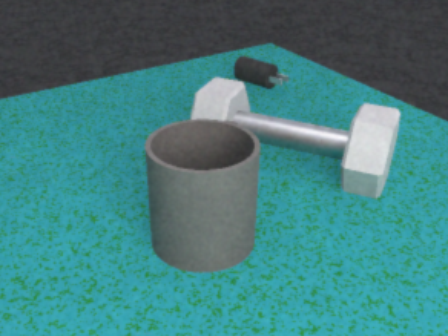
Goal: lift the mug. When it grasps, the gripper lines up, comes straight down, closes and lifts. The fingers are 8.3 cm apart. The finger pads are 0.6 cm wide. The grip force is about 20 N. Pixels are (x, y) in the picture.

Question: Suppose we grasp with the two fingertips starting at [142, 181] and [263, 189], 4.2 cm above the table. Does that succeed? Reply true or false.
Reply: true
